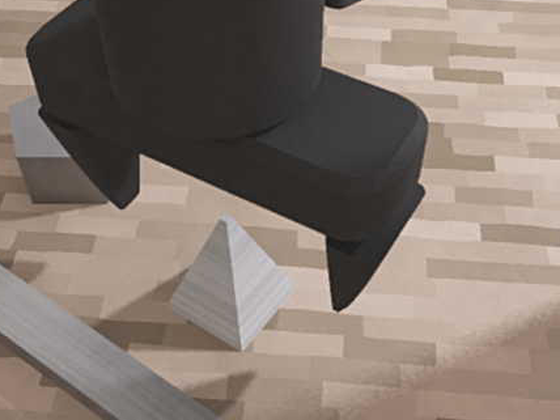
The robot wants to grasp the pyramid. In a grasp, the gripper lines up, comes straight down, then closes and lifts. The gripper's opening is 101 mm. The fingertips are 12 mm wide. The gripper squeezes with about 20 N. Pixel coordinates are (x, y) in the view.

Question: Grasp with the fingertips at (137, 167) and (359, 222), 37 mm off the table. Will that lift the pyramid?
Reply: No
